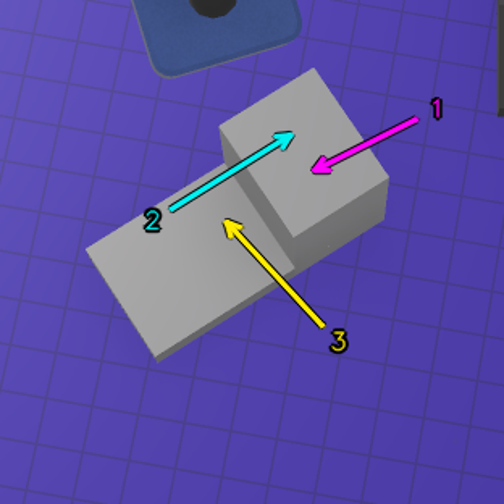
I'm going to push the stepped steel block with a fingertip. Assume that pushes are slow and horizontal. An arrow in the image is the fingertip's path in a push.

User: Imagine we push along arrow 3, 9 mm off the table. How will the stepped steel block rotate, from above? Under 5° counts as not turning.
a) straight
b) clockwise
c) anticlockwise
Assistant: b
